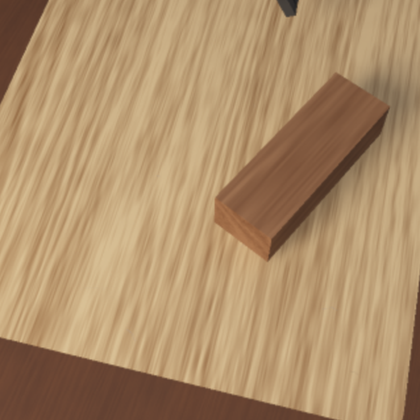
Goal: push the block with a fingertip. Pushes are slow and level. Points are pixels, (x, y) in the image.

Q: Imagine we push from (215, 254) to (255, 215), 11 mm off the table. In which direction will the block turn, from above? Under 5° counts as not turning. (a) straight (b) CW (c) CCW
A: a
